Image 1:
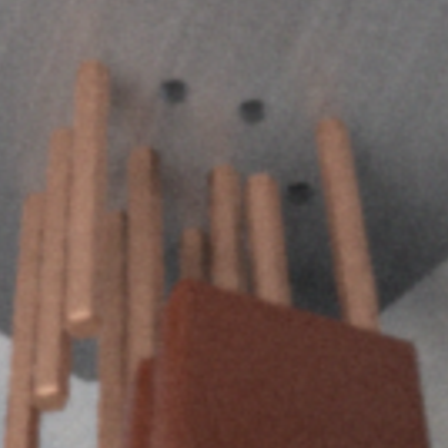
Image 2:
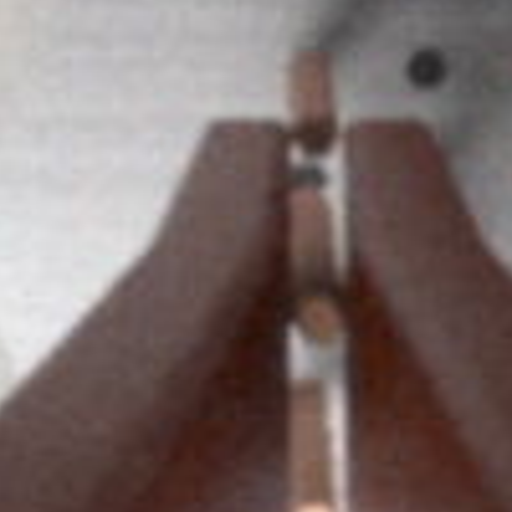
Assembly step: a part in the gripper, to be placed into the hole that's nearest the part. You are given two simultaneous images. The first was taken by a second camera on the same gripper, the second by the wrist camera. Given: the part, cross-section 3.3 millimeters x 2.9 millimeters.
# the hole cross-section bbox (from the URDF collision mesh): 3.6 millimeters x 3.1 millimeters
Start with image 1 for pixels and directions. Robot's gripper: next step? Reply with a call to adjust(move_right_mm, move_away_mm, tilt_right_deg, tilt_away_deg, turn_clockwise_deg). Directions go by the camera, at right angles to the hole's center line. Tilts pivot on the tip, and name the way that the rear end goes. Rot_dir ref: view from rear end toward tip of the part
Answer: adjust(0.0, 0.1, 0, 0, 0)
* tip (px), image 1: [260, 184]
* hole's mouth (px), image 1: [253, 111]
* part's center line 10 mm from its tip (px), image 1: [267, 261]
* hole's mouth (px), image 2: [307, 180]
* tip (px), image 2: [309, 206]
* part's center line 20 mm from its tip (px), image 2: [313, 263]
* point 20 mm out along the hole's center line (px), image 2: [312, 231]
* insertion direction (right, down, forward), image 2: [-0.02, -0.17, 0.98]
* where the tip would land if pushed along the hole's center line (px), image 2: [306, 180]
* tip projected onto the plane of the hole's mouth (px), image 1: [253, 111]
